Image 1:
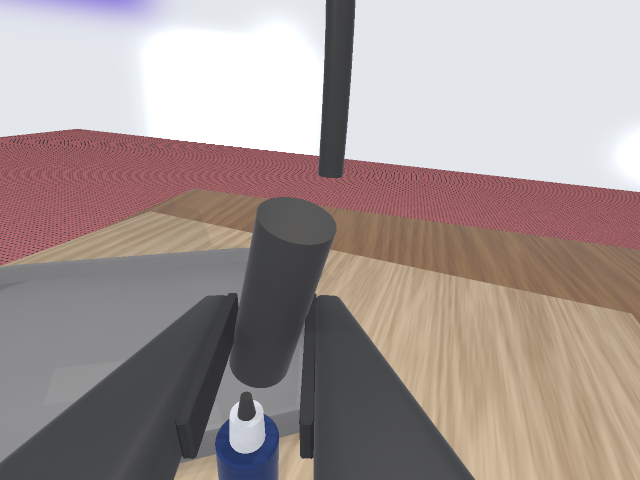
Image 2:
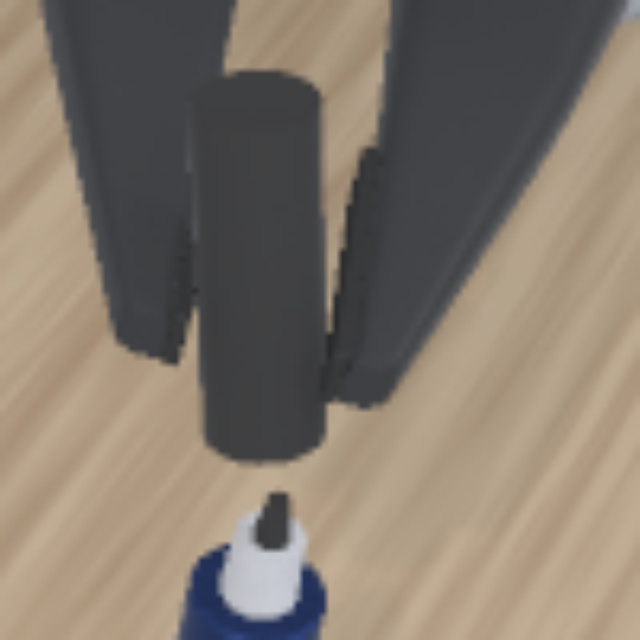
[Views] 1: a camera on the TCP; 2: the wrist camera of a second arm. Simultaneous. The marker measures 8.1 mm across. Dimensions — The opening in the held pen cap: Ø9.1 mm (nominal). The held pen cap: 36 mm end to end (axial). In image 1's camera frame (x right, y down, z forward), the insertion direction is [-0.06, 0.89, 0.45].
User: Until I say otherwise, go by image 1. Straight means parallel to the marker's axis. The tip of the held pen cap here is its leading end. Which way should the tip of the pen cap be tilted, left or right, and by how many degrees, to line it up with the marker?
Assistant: Right, 9 degrees
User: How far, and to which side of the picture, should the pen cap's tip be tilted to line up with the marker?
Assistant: 9° to the right
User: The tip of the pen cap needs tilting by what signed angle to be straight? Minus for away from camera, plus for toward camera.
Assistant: +11°
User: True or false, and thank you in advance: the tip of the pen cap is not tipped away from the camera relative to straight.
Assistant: False
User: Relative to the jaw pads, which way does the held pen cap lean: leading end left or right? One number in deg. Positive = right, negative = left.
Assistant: -15
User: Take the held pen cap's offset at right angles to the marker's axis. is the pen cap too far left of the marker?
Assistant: no
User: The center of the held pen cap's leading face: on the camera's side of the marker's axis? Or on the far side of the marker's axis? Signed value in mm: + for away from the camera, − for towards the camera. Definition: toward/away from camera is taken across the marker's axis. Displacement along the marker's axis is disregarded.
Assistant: 0.1
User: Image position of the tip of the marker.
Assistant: [246, 396]
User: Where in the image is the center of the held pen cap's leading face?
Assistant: [259, 361]
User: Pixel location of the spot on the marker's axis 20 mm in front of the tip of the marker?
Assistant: [243, 322]
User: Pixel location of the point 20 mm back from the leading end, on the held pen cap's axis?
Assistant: [277, 293]
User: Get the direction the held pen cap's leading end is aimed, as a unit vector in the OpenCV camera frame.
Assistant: [-0.25, 0.78, 0.57]
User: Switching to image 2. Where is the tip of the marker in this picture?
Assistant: [279, 500]
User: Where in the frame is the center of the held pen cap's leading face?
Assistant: [264, 430]
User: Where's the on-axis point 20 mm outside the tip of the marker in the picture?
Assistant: [312, 354]
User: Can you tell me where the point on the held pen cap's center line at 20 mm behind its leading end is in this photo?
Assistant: [259, 252]
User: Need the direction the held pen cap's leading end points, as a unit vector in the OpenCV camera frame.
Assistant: [0.11, 0.85, 0.52]
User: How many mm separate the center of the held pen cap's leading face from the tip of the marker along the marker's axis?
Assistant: 9.6 mm
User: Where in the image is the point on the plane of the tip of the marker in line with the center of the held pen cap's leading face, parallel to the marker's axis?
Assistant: [250, 499]
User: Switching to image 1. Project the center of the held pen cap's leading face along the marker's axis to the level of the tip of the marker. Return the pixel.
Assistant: [260, 394]
